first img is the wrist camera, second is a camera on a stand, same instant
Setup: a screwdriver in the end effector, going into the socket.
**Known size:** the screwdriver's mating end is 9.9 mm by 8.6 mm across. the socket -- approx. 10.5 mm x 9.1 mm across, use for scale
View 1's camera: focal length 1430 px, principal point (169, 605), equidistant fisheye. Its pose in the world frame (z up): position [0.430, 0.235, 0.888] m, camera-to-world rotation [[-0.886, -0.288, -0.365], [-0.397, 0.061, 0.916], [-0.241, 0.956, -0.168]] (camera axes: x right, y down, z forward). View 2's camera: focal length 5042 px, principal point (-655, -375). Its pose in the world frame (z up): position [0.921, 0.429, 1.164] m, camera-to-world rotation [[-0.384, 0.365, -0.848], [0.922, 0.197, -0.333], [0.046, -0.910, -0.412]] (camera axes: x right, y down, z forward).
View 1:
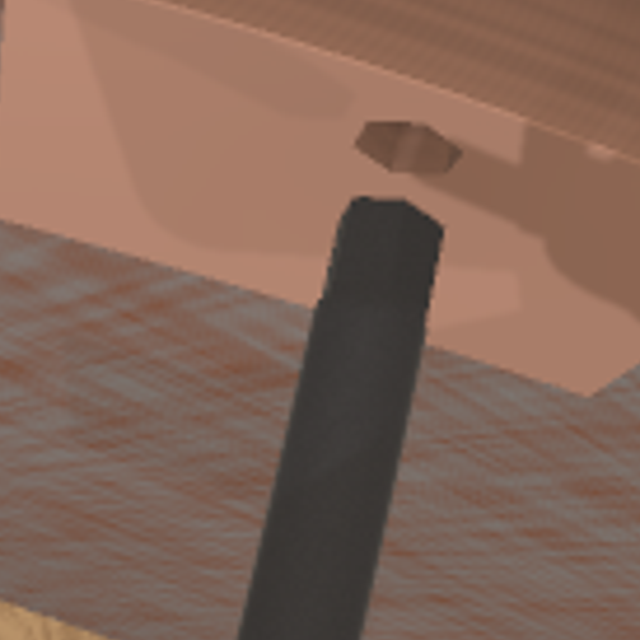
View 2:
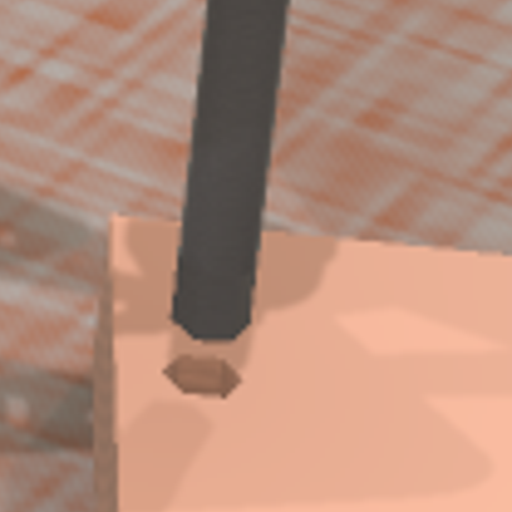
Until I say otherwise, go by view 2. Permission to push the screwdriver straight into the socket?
Not yet. Roll the screwdriver 2° clockwise, as seen from its back end. Then slide it straight in.
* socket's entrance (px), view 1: (407, 148)
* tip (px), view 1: (392, 219)
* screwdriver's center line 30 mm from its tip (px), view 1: (321, 539)
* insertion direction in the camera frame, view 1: [0.24, -0.96, 0.17]
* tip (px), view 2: (209, 325)
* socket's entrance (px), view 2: (203, 376)
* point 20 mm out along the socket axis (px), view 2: (221, 238)
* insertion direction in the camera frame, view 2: [-0.05, 0.91, 0.41]
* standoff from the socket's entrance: 7.4 mm
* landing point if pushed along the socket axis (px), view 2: (203, 376)
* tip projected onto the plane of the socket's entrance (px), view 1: (407, 148)
